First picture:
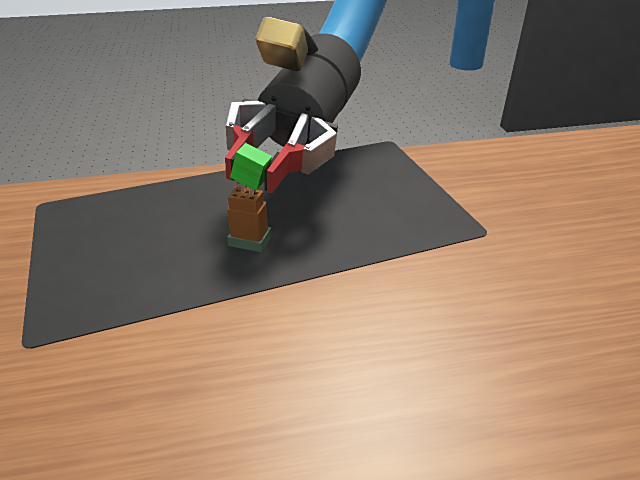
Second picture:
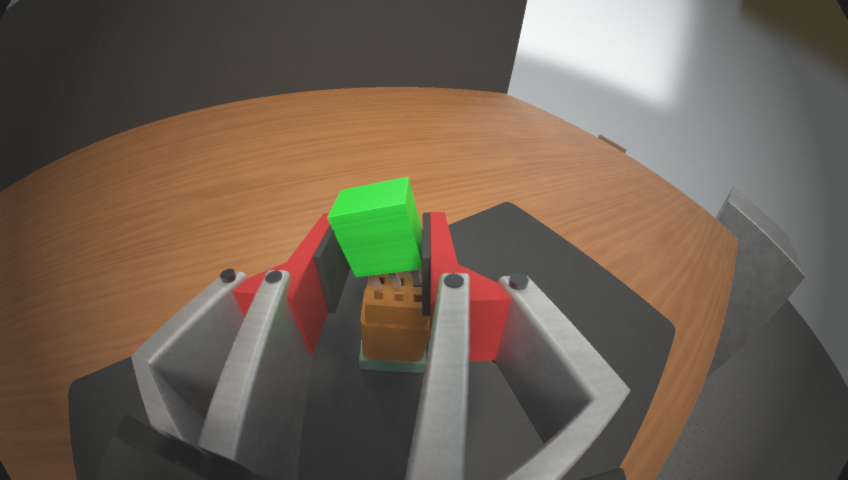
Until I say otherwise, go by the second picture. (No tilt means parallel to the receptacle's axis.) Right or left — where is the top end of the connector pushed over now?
It is pushed over to the left.
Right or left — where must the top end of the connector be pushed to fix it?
It must be pushed to the right.
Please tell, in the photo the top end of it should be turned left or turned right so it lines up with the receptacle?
right
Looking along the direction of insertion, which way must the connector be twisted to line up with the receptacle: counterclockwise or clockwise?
counterclockwise
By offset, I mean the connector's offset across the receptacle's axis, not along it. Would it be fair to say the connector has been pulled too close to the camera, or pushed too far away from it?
pushed
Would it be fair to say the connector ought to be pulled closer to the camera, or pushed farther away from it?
pulled
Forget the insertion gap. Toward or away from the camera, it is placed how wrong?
Too far away from the camera
